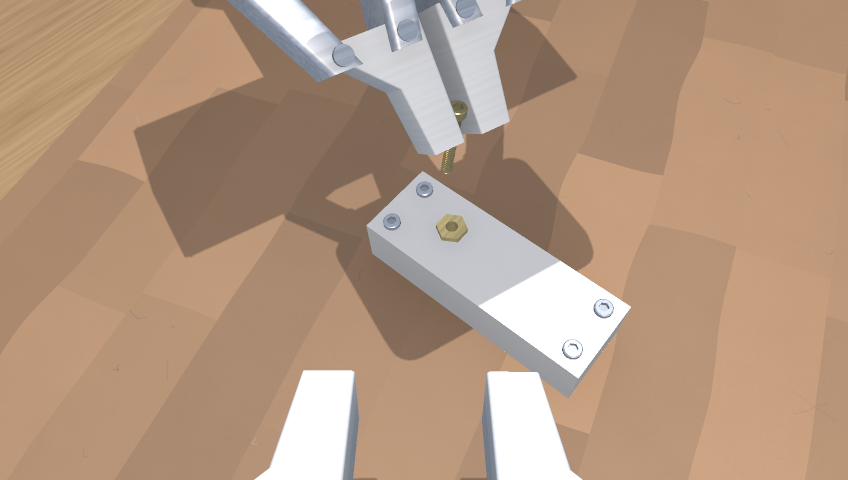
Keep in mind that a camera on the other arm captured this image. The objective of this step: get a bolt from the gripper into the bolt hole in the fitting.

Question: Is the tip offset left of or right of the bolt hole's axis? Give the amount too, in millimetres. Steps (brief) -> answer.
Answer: Tip at (446, 169), bolt hole at (451, 226)
Gap along the axis ≈ 24.3 mm
Pushed straight in, it lands at (446, 219)
Its miss has a component of 4.9 px left
Scale that way ≈ 3.37 px/mm
Offset = 4.9 / 3.37 = 1.5 mm
Answer: Left, 1.5 mm

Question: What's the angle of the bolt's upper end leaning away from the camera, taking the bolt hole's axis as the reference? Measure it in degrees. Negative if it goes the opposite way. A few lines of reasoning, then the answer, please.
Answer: Tip at (446, 169)
20 mm back along its center line: (456, 117)
If it were straight, that would be at (445, 118)
The difference has a component of 0.8 px away from the camera
At about 3.18 px/mm, that's 0.8 / 3.18 = 0.3 mm
Its upper end leans asin(0.3 / 20) = 1° that way, so its tip points towards the camera
Answer: +1

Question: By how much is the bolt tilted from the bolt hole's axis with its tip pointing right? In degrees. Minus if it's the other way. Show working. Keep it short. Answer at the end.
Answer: Tip at (446, 169)
20 mm back along its center line: (456, 117)
If it were straight, that would be at (445, 118)
The difference has a component of 10.4 px right
At about 4.2 px/mm, that's 10.4 / 4.2 = 2.5 mm
Its upper end leans asin(2.5 / 20) = 7° that way, so its tip points left
Answer: -7

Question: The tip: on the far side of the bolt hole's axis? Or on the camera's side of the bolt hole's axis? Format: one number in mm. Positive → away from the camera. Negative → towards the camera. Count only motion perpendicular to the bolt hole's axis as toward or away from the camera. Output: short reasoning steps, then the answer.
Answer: Tip at (446, 169), bolt hole at (451, 226)
Gap along the axis ≈ 24.3 mm
Pushed straight in, it lands at (446, 219)
Its miss has a component of 6.7 px away from the camera
Scale that way ≈ 2.84 px/mm
Offset = 6.7 / 2.84 = 2.4 mm
Answer: +2.4
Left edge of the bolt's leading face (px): (440, 169)
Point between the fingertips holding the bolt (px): (463, 137)
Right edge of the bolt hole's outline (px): (458, 226)
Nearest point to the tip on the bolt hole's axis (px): (451, 177)
